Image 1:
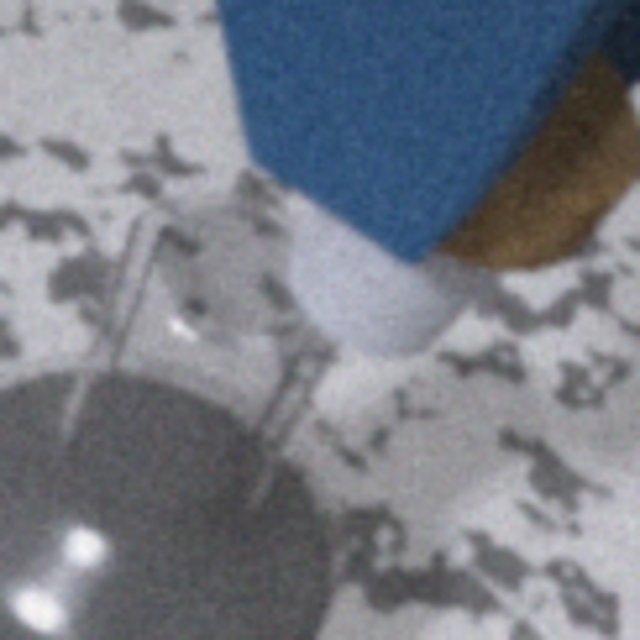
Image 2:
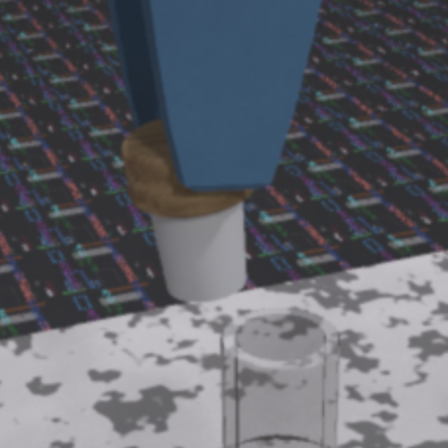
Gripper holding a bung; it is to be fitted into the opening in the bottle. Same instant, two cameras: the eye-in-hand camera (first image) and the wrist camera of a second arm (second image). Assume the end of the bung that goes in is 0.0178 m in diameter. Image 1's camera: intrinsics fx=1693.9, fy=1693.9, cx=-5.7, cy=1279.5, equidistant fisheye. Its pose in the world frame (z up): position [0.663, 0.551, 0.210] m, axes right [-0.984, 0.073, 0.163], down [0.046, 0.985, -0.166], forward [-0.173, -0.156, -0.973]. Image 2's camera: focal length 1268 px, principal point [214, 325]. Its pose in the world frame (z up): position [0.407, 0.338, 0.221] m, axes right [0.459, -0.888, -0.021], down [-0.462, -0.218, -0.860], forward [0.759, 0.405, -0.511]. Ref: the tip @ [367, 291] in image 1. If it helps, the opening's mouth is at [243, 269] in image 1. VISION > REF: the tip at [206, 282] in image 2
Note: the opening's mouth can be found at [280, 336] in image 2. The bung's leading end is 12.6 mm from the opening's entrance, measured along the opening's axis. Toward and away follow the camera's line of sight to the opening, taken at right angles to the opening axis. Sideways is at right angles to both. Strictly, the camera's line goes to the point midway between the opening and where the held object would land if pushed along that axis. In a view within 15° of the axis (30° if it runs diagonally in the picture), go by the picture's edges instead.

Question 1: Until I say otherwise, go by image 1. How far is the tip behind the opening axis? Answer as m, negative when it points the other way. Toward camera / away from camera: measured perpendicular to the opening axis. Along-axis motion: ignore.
-0.009
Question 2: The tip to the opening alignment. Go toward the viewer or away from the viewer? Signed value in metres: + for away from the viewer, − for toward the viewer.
0.009
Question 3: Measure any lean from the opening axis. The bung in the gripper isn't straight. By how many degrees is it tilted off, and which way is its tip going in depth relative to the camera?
4°, tip away from the camera
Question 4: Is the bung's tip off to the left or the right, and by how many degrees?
The left, 4°
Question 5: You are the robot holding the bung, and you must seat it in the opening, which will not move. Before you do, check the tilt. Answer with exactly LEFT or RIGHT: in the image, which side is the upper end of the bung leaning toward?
RIGHT
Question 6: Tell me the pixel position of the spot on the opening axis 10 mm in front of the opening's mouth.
[272, 204]
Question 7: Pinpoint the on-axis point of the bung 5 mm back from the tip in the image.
[388, 261]
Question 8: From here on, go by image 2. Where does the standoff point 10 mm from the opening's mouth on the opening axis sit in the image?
[280, 293]
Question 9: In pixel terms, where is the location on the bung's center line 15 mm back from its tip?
[197, 214]
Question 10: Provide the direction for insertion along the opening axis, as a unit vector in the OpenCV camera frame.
[0.02, 0.86, 0.51]
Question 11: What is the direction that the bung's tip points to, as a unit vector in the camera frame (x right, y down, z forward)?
[0.12, 0.86, 0.49]
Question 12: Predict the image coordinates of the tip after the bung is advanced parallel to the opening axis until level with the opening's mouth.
[208, 337]
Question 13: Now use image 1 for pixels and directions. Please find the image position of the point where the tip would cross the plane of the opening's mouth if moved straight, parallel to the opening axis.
[324, 371]
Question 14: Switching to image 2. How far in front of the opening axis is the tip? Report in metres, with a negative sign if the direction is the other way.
0.000
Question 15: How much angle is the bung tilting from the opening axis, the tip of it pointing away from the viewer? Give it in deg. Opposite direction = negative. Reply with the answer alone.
-1
